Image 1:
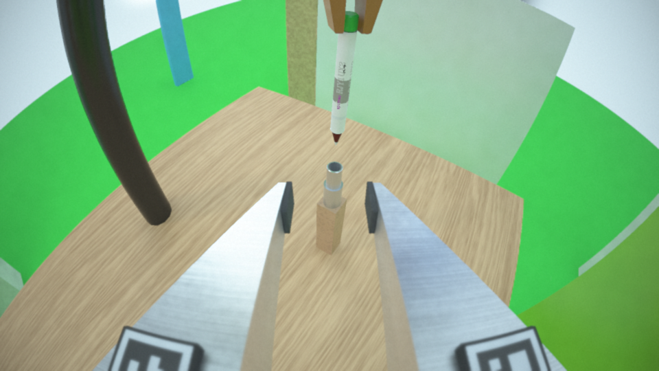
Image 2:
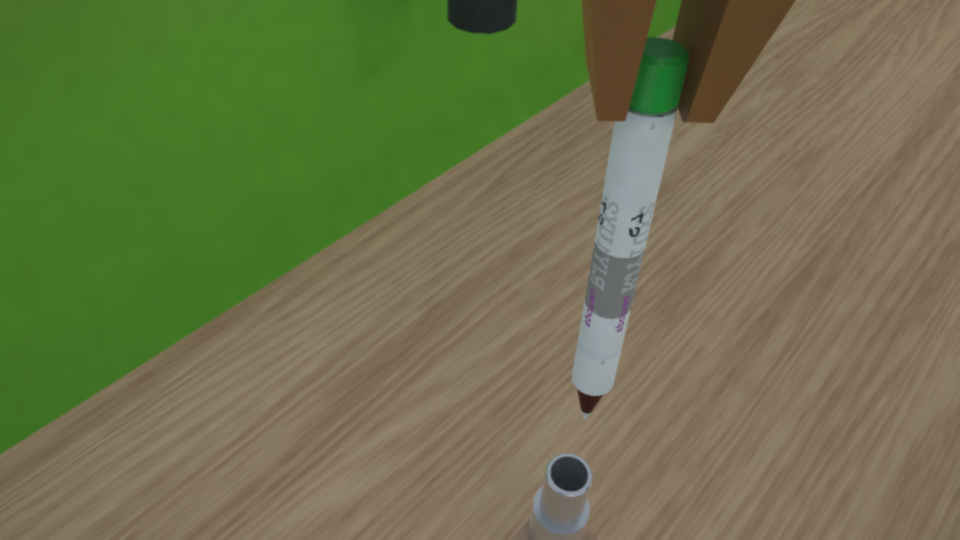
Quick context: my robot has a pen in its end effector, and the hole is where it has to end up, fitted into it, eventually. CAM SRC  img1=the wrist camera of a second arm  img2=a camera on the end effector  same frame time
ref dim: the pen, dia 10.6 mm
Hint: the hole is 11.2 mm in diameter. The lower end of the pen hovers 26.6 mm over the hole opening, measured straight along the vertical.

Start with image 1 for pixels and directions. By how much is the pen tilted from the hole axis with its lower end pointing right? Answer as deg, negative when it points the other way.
-1
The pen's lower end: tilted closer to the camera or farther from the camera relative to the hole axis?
farther
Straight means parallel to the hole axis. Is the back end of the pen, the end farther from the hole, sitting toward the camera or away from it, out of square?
Toward the camera
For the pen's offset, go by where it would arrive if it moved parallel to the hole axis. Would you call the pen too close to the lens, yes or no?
Yes
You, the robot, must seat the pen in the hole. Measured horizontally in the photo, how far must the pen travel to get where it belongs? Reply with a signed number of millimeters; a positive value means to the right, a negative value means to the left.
+1 mm
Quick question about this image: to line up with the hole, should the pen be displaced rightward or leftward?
It should be displaced rightward.
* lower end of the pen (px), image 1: (335, 144)
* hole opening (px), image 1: (334, 166)
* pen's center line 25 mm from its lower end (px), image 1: (338, 120)
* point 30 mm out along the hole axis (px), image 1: (337, 139)
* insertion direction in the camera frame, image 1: [-0.05, 0.66, 0.75]
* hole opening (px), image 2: (569, 473)
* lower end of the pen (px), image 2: (584, 418)
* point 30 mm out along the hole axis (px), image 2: (582, 419)
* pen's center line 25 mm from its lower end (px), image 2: (597, 356)
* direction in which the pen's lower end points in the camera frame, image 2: [-0.02, 0.75, 0.66]
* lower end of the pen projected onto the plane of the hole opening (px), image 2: (573, 466)
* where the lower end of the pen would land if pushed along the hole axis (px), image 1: (333, 168)
